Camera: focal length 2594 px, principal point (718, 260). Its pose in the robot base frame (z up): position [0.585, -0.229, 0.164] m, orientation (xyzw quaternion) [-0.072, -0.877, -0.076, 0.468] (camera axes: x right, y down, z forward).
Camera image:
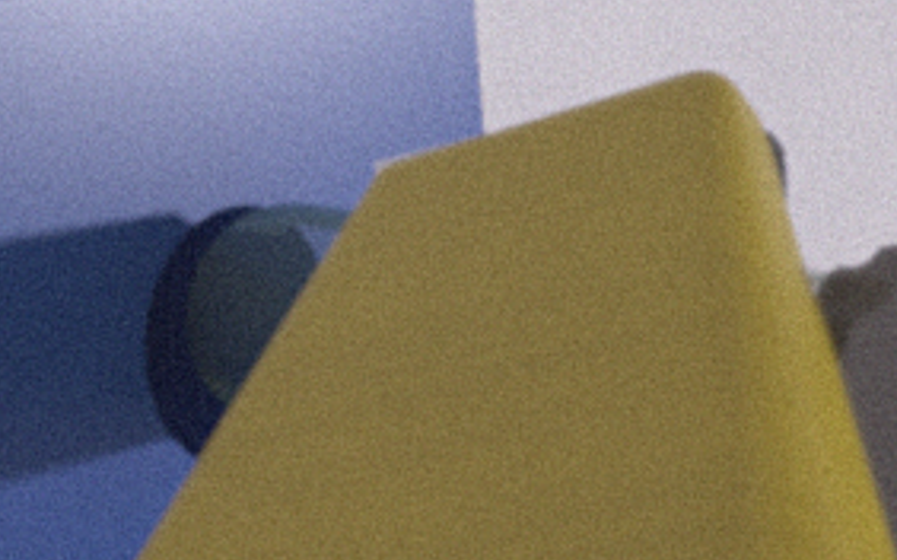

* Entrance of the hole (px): (241, 336)
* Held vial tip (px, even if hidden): (288, 313)
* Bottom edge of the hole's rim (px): (225, 467)
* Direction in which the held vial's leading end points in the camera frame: [-0.51, -0.07, 0.86]
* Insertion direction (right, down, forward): [-0.83, -0.07, 0.55]
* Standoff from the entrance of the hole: 5 mm
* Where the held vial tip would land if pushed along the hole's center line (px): (234, 307)
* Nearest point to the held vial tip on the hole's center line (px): (294, 342)

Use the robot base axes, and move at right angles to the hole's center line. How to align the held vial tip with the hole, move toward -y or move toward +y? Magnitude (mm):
2 mm +y

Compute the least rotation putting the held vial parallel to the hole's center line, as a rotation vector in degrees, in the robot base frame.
[-5, -25, 0]

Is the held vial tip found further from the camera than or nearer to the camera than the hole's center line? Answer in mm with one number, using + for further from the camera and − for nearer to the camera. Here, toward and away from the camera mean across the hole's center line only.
-1

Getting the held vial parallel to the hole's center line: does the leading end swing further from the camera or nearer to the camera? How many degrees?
25.5° nearer

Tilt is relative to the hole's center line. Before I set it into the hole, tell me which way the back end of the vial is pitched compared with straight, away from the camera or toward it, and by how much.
Toward the camera by 25.5°
